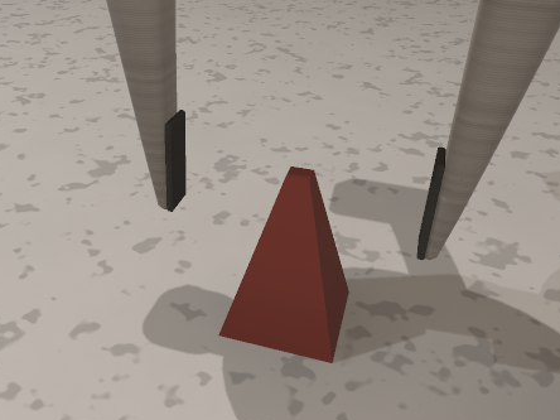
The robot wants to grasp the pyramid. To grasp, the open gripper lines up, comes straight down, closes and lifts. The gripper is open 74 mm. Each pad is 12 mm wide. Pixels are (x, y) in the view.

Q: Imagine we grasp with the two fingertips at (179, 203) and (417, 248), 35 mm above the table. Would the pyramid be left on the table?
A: No.
